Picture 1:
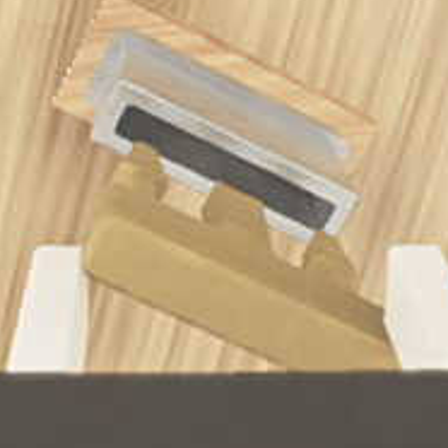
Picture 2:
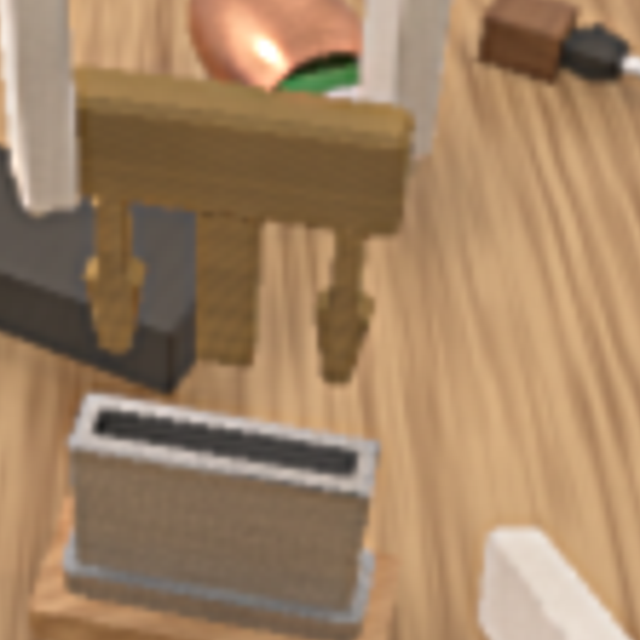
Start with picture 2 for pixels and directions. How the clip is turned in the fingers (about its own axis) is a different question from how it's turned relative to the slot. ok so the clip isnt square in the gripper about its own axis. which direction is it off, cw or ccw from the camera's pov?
cw
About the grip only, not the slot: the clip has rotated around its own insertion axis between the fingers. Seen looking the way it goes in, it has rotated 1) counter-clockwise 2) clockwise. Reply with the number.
2
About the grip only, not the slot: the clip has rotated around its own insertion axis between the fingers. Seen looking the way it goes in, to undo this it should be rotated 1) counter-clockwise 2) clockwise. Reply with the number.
1
